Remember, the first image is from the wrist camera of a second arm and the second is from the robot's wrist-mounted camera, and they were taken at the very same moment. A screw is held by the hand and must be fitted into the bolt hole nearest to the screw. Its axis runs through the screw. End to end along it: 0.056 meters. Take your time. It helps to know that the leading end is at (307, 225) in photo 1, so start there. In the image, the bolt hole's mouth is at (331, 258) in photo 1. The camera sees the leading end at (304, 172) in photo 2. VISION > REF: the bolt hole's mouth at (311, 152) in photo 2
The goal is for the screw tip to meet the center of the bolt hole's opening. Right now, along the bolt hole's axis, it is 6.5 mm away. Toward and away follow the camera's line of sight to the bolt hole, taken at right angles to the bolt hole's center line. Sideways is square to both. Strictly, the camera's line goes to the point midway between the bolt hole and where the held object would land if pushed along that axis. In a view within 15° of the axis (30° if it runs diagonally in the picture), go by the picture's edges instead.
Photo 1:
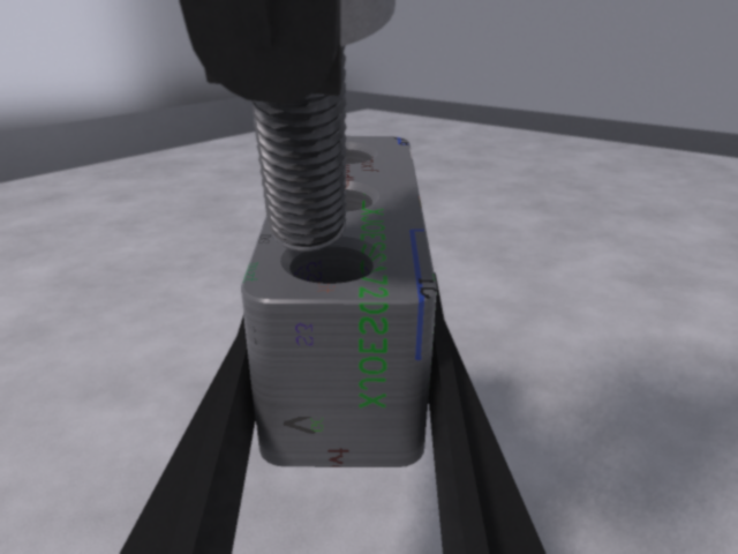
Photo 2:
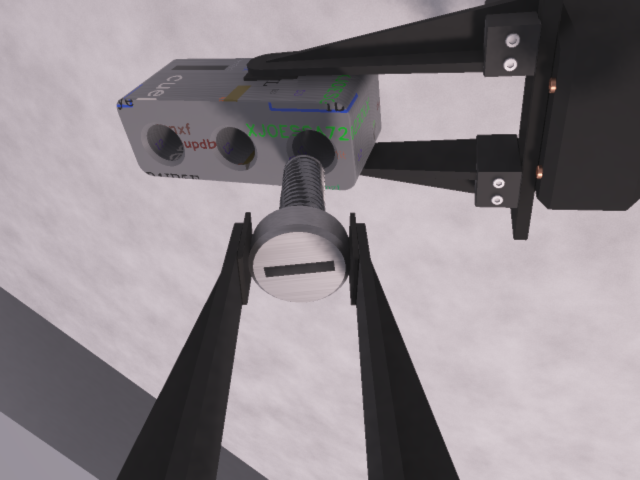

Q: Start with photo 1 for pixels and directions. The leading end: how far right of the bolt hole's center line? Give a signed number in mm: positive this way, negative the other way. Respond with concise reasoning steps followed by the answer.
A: Leading end at (307, 225), bolt hole at (331, 258)
Gap along the axis ≈ 6.5 mm
Pushed straight in, it lands at (308, 254)
Its miss has a component of 22.5 px left
Scale that way ≈ 4.85 px/mm
Offset = 22.5 / 4.85 = 4.6 mm
Answer: -4.6
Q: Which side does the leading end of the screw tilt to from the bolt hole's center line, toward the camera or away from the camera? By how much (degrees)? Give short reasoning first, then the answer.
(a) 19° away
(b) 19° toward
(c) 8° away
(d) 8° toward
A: If it were straight, the screw would be seen about 65° from end-on
It's seen about 46° from end-on
Its tail end leans 65 - 46 = 19° toward the camera, so its leading end points away from the camera
Answer: a
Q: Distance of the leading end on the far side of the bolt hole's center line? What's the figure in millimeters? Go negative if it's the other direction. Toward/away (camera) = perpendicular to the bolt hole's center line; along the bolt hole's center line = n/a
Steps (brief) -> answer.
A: Photo 1: leading end at (307, 225), bolt hole at (331, 258)
Photo 2: leading end at (304, 172), bolt hole at (311, 152)
Let g be the gap along the axis, d the offset away from photo 1's camera, and s the offset to the right in photo 1
s ≈ -4.6 mm
In photo 1 it looks 6.6 mm out along the axis: 0.88 g + 0.47 d + 0.01 s = 6.6
In photo 2 it looks 1.5 mm across the axis (right is positive): -0.76 d - 0.66 s = 1.5
Solving: g = 6.5 mm, d = 2.0 mm
Answer: 2.0
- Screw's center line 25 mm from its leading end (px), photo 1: (300, 120)
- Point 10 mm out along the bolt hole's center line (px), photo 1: (330, 213)
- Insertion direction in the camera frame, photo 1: [-0.01, 0.87, 0.50]
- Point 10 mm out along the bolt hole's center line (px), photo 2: (302, 166)
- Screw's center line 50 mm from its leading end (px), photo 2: (300, 255)
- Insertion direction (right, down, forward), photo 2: [0.31, -0.62, 0.72]
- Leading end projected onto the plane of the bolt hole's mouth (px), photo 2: (309, 163)
